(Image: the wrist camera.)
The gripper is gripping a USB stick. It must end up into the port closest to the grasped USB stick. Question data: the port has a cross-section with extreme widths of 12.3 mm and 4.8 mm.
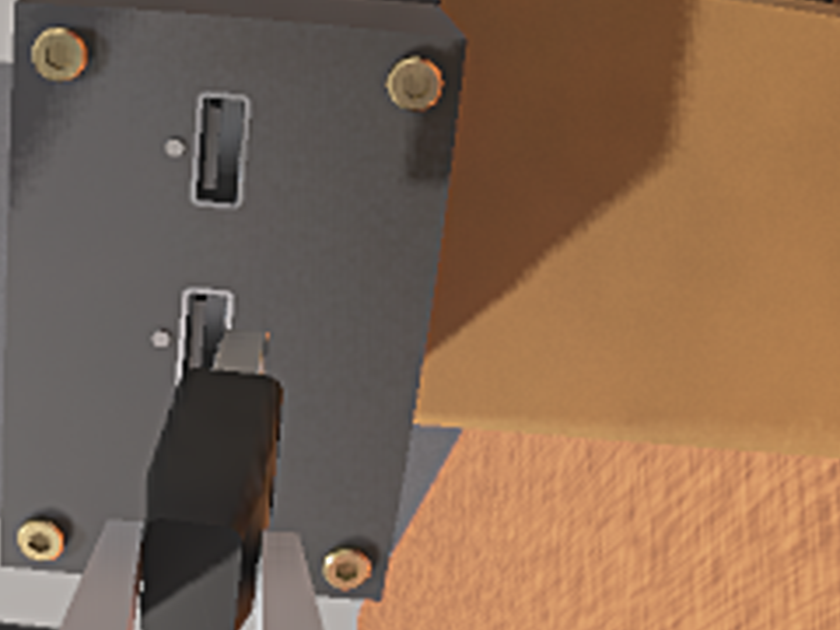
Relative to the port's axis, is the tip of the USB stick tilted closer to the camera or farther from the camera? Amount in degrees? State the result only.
3° closer

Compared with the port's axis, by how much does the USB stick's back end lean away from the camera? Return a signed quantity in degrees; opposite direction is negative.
3

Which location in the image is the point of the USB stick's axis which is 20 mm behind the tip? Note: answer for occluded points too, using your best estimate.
[216, 485]

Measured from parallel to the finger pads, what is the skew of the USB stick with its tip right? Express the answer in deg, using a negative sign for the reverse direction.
6

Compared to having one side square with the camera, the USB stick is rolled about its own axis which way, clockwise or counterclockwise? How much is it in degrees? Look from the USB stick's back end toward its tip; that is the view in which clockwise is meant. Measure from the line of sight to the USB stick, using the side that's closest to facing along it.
9° counterclockwise

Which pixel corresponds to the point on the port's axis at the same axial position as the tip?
[196, 434]

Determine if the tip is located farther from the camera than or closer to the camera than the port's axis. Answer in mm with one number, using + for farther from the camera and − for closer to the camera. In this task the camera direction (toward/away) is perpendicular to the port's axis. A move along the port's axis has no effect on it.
-6

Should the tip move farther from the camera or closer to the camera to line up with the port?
farther

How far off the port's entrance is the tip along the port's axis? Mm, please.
24 mm

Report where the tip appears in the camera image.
[242, 382]

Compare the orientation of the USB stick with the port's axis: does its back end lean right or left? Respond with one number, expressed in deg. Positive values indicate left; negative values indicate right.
6

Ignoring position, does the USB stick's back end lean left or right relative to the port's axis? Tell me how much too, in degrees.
6° left

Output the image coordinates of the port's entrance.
[204, 341]

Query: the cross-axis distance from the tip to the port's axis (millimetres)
8
